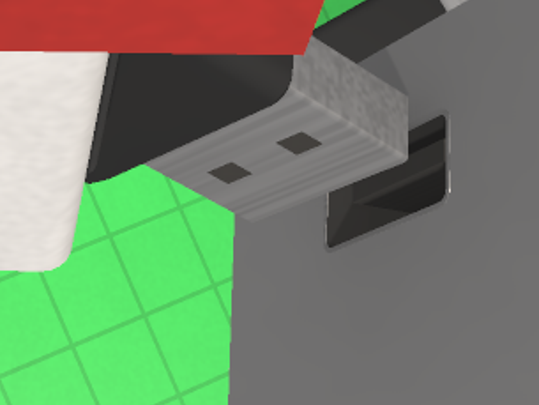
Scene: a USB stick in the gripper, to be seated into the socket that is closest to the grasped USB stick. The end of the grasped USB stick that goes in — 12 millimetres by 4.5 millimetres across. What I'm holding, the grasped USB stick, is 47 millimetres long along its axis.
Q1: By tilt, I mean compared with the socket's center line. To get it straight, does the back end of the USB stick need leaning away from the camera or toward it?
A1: Away from the camera
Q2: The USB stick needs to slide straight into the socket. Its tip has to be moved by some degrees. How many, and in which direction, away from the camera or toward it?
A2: 14 degrees, toward the camera.
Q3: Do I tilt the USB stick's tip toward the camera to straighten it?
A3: Yes.
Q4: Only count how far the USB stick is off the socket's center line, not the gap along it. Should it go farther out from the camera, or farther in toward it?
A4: Farther in toward the camera, 2.9 mm.
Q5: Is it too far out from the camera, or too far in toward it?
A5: Too far out from the camera, 2.9 mm.
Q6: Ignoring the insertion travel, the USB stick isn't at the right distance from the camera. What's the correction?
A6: Bring it closer to the camera.
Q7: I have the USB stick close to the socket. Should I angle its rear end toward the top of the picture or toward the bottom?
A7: Bottom
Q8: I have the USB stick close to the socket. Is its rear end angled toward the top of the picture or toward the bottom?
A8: Top
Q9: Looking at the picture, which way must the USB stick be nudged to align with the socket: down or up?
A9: Down
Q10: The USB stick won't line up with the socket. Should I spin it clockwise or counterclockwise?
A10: Spin it 9° clockwise.
